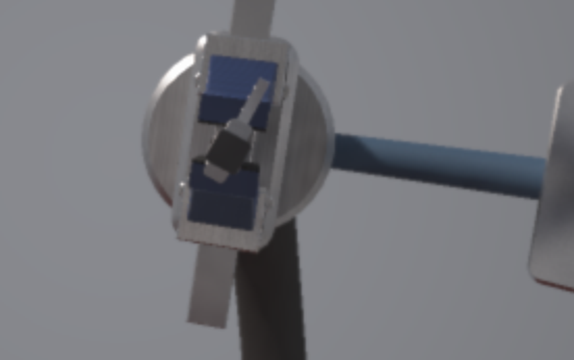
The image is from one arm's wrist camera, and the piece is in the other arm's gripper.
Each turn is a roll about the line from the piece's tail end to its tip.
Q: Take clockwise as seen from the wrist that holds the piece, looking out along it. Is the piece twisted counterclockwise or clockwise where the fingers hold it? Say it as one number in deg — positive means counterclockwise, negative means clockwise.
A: 20

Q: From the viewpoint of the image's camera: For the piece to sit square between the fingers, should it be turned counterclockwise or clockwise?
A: counterclockwise

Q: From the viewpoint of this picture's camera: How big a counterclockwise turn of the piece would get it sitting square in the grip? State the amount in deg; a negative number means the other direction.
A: 20

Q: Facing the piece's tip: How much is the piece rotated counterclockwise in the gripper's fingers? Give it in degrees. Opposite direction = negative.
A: -20
